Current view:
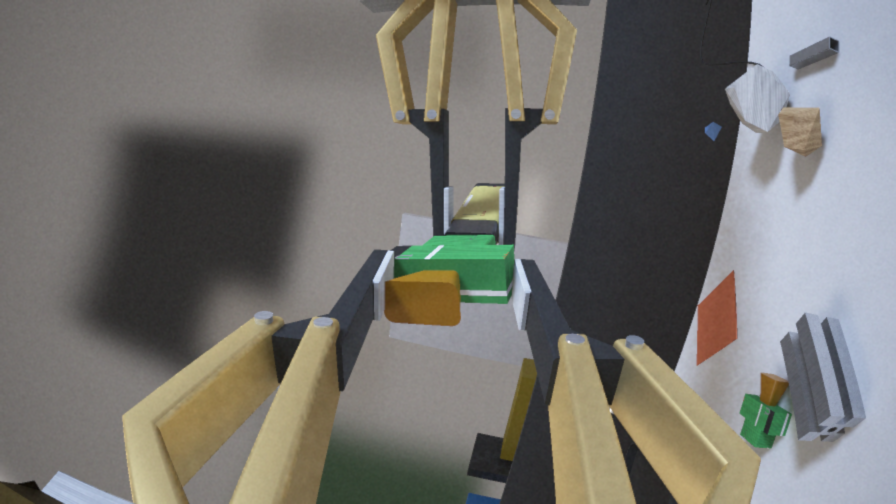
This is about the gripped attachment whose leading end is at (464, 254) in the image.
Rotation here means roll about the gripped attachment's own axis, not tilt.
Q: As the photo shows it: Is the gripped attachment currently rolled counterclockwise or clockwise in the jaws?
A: counterclockwise
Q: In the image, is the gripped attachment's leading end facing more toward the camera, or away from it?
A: away
